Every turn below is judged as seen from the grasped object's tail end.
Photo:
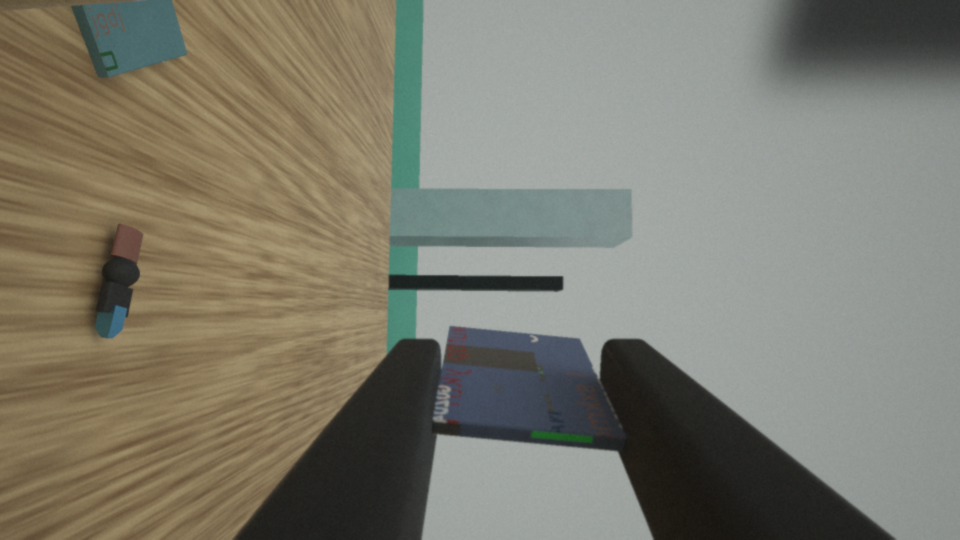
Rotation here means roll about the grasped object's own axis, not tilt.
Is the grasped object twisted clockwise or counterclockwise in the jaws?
Clockwise
